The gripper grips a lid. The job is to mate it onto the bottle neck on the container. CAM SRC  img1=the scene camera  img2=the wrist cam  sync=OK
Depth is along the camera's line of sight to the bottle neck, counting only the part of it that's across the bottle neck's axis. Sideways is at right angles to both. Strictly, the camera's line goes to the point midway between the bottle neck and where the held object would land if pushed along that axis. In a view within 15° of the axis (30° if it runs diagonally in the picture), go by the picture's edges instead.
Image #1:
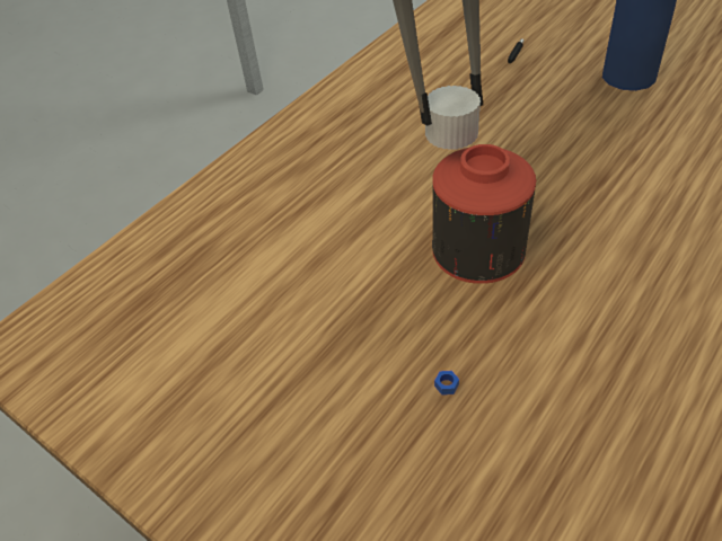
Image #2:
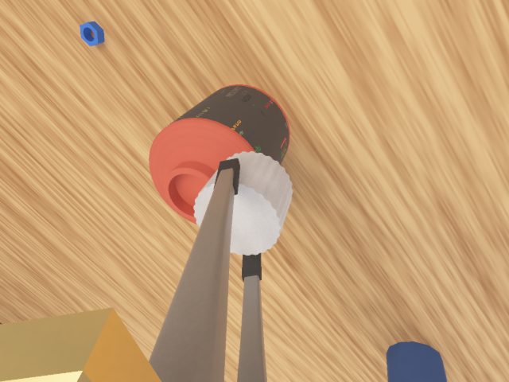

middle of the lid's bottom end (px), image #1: [451, 133]
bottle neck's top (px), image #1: [485, 158]
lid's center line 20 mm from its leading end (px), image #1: [452, 112]
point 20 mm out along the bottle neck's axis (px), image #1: [486, 137]
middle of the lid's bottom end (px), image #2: [254, 186]
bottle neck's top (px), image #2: [191, 196]
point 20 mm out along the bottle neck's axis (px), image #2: [175, 215]
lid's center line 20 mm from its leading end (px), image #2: [243, 207]
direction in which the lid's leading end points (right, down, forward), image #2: [0.28, -0.53, 0.80]
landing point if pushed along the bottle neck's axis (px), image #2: [254, 186]
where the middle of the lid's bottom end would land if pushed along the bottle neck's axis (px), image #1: [451, 133]
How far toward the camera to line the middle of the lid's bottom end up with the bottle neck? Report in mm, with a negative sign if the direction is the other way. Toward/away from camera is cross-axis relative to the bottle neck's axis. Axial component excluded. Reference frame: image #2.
-32.6
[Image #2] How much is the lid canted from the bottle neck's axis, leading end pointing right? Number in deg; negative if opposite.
0.0
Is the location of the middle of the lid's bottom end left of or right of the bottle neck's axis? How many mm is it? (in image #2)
26.6 mm right
